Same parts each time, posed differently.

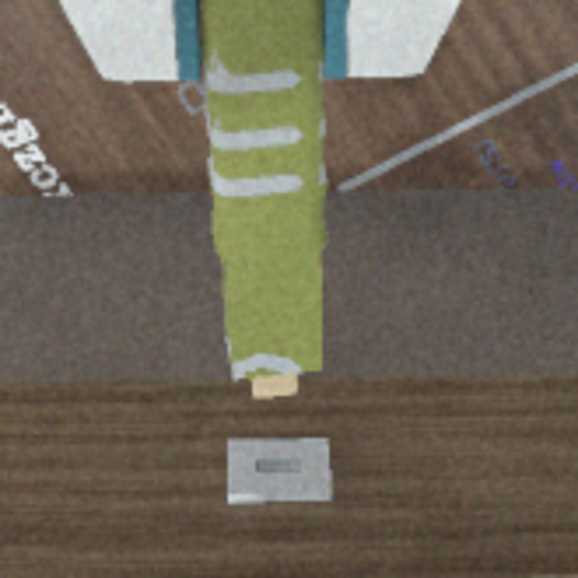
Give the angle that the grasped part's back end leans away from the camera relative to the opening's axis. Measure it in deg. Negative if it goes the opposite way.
-3

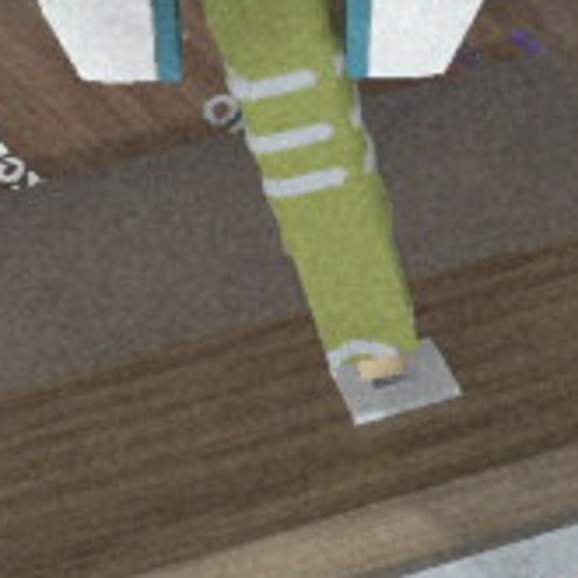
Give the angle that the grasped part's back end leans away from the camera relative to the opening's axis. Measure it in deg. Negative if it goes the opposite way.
-3

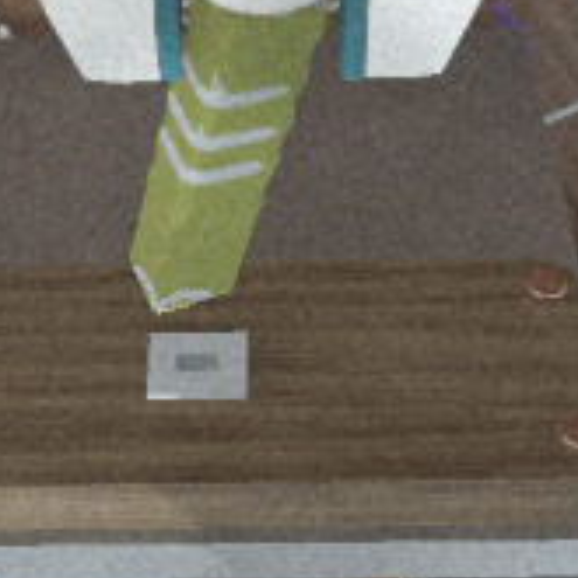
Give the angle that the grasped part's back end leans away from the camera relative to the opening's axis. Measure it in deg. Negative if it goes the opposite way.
-9

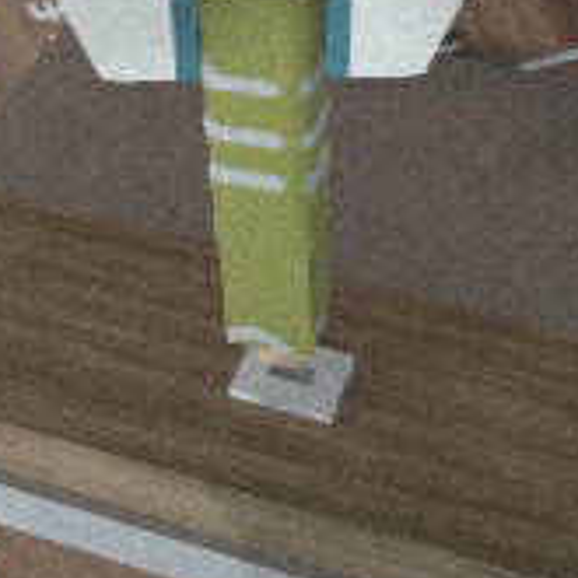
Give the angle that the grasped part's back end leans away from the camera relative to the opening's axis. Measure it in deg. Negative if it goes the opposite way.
1

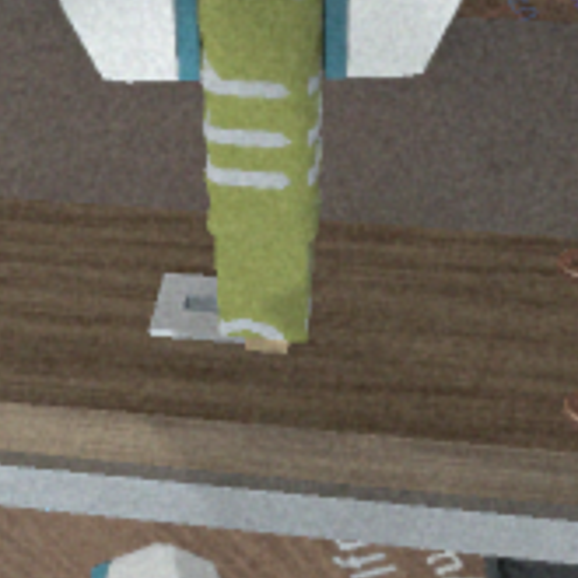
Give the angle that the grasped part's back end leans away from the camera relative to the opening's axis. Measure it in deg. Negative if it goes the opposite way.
-3

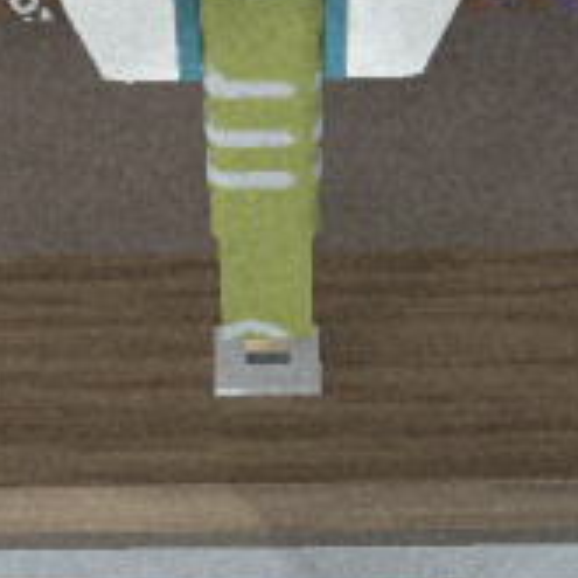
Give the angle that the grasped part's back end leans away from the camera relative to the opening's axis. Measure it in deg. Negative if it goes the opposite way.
0

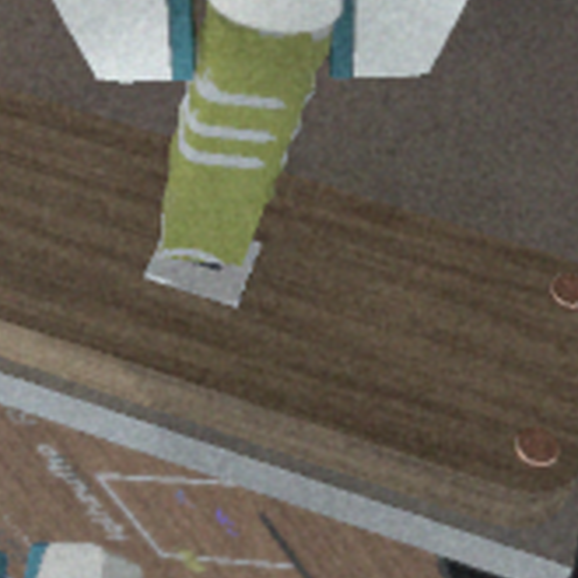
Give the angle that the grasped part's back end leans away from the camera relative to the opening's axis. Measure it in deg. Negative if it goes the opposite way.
-9
